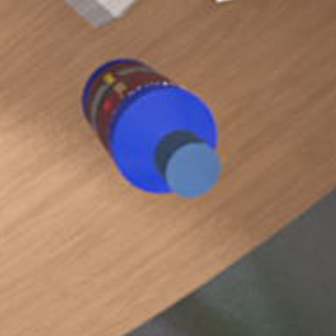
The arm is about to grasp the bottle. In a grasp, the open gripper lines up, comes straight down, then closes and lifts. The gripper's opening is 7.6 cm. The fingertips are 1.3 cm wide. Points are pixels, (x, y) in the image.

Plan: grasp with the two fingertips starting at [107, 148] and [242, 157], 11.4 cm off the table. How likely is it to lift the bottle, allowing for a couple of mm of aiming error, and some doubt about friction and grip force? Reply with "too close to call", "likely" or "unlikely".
likely
